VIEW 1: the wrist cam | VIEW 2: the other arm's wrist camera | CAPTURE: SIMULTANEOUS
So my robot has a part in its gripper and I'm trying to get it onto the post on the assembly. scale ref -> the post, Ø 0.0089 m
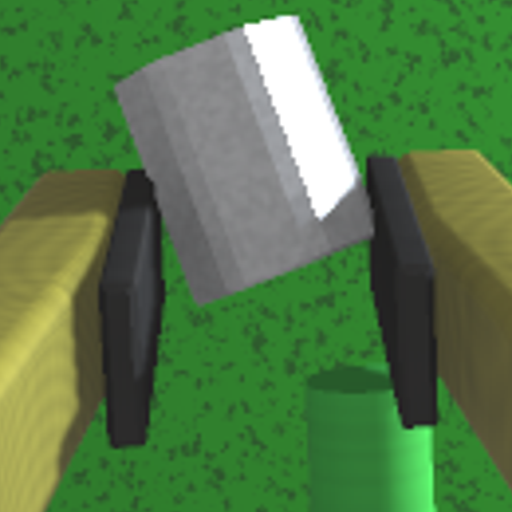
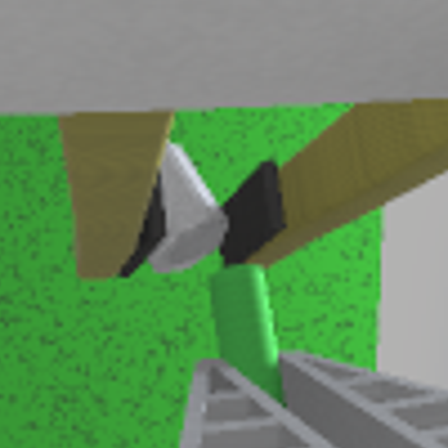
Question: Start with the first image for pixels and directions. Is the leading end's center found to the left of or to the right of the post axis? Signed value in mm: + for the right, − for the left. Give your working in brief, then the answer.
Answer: Leading end at (290, 269), post at (366, 378)
Gap along the axis ≈ 7.4 mm
Pushed straight on, it lands at (295, 369)
Its miss has a component of 70.8 px to the left
Scale that way ≈ 13.72 px/mm
Offset = 70.8 / 13.72 = 5.2 mm
So: -5.2
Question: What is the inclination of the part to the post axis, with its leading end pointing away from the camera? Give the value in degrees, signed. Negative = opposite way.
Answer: -7
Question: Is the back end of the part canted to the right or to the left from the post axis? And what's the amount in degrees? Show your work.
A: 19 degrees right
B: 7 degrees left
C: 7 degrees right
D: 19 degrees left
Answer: Leading end at (290, 269)
10 mm back along its center line: (242, 143)
If it were straight, that would be at (284, 134)
The difference has a component of 43.0 px to the left
At about 13.45 px/mm, that's 43.0 / 13.45 = 3.2 mm
Its back end leans asin(3.2 / 10) = 19° that way, so its leading end points to the right
So: D
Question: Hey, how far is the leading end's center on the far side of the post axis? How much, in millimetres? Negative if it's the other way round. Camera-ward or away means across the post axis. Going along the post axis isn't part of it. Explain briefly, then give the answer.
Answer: The first image: leading end at (290, 269), post at (366, 378)
The second image: leading end at (191, 247), post at (235, 275)
Let g be the gap along the axis, d the offset away from the first image's camera, and s the offset to the right in the first image
s ≈ -5.2 mm
In the first image it looks 8.2 mm out along the axis: 0.98 g + 0.22 d = 8.2
In the second image it looks 6.0 mm out along the axis: 0.93 g - 0.34 d - 0.11 s = 6.0
Solving: g = 7.4 mm, d = 4.3 mm
So: 4.3
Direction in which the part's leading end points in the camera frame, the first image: [0.37, 0.92, -0.11]
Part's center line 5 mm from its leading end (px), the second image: (177, 224)
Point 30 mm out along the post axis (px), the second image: (205, 115)
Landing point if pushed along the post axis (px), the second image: (198, 289)
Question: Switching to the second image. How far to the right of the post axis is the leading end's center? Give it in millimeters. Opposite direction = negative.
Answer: -6.2
